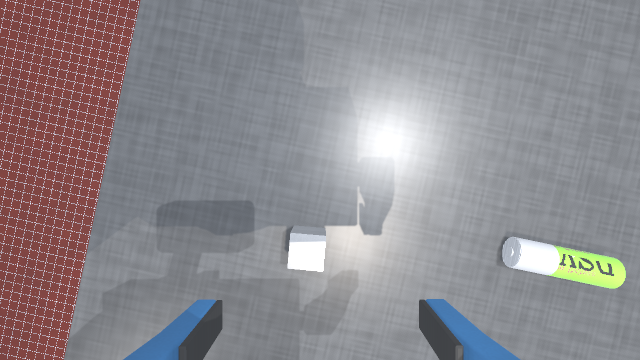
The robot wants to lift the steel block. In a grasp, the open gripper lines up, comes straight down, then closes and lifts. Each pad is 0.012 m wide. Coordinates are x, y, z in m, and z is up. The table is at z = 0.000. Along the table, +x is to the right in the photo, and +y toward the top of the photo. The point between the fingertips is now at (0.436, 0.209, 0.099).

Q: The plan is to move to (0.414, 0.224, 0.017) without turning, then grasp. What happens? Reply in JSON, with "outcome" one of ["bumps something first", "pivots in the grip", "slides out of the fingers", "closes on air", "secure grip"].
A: {"outcome": "secure grip"}

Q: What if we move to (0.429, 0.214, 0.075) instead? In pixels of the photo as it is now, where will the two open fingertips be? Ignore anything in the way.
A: (225, 281) and (389, 281)

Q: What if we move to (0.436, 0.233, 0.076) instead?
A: (237, 242) and (404, 241)

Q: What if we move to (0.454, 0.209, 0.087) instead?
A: (273, 302) and (452, 301)

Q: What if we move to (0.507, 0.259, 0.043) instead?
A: (374, 184) and (511, 184)
